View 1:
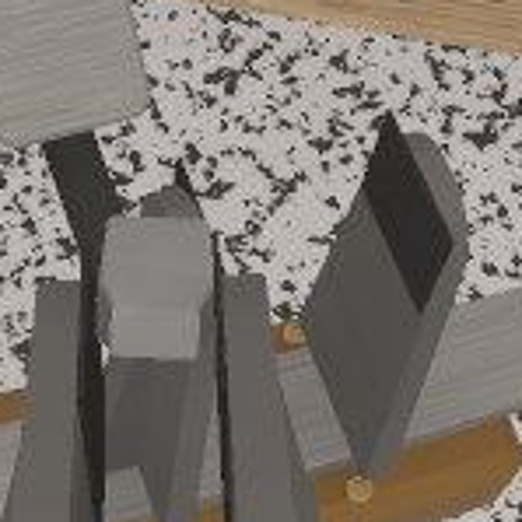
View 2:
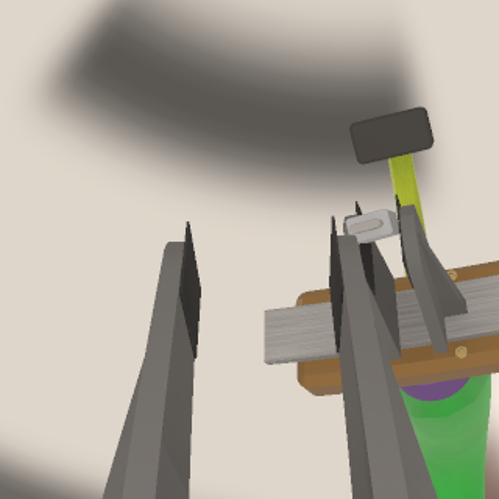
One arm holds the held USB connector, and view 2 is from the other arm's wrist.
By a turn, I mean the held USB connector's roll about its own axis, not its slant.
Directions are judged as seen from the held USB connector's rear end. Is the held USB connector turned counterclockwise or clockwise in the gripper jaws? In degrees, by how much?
6 degrees clockwise

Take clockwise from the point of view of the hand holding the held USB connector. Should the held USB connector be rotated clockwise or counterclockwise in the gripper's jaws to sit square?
counterclockwise

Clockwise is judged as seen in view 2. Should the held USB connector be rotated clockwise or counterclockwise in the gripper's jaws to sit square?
clockwise

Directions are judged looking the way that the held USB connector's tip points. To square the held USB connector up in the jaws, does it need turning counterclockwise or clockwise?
counterclockwise
